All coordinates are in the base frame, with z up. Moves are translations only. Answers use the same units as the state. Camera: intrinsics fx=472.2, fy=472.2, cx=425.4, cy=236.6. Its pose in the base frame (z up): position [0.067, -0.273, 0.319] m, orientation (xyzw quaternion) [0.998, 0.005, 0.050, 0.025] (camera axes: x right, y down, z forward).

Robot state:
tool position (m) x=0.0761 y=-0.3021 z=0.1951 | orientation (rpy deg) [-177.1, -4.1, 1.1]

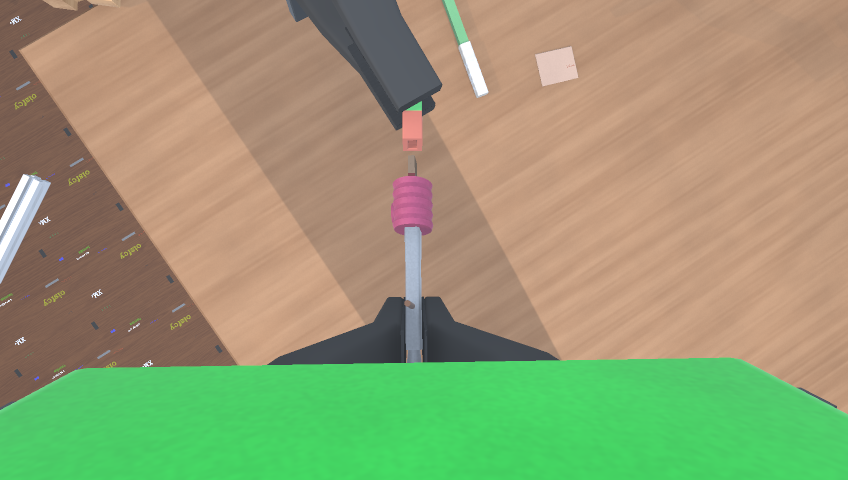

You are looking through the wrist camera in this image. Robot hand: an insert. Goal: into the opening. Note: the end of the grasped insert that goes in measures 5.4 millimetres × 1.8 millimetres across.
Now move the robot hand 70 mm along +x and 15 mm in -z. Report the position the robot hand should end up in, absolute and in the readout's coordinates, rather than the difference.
x=0.1461 y=-0.3021 z=0.1801
